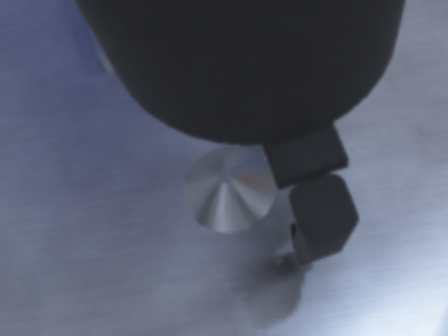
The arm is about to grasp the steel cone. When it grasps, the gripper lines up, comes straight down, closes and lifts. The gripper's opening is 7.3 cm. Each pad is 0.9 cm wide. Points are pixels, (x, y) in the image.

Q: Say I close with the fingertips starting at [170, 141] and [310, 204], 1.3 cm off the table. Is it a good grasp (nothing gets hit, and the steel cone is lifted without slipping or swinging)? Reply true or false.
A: false
